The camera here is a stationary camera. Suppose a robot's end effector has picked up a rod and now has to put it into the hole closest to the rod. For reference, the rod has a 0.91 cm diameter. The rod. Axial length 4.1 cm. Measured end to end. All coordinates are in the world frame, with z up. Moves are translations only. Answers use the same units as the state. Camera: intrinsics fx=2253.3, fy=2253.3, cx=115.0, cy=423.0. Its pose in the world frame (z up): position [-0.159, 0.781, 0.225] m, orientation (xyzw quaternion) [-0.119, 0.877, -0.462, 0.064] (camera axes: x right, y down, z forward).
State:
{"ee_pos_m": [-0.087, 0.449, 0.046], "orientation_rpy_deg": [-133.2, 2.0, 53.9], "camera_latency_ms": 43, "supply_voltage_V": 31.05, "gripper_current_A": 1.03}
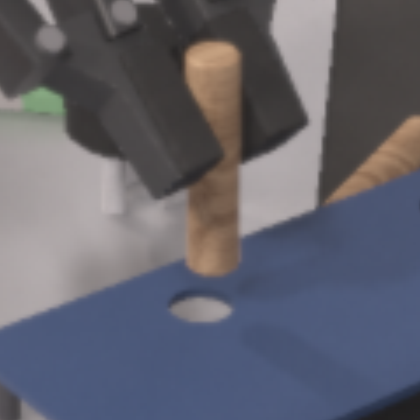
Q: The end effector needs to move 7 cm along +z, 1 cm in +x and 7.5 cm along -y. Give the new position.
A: [-0.077, 0.374, 0.116]
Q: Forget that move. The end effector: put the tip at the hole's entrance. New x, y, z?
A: [-0.085, 0.450, 0.038]
